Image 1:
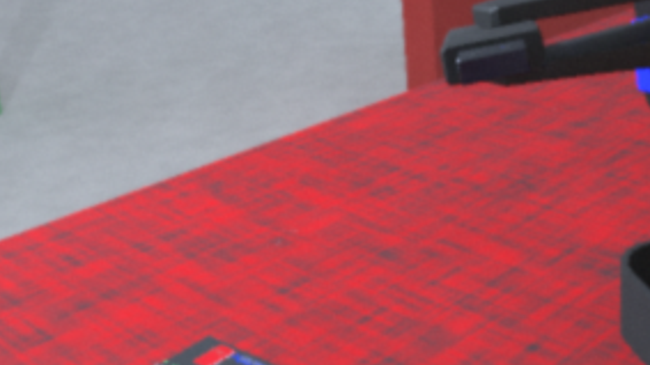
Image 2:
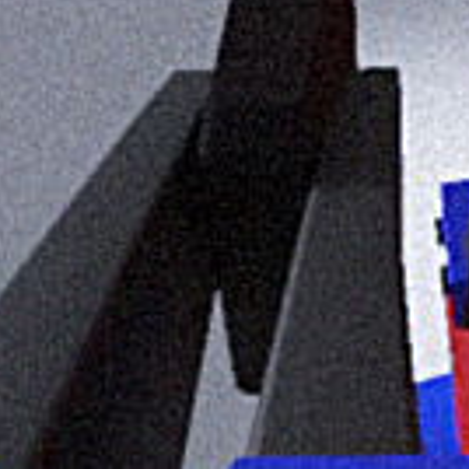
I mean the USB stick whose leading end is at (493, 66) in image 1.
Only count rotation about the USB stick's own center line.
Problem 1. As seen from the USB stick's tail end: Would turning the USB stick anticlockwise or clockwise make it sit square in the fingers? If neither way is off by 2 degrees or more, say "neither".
anticlockwise
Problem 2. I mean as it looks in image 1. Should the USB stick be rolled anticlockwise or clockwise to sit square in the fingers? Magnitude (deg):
clockwise, 4.1 degrees
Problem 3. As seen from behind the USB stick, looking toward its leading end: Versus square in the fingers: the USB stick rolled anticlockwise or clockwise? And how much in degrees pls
clockwise, 4.1 degrees
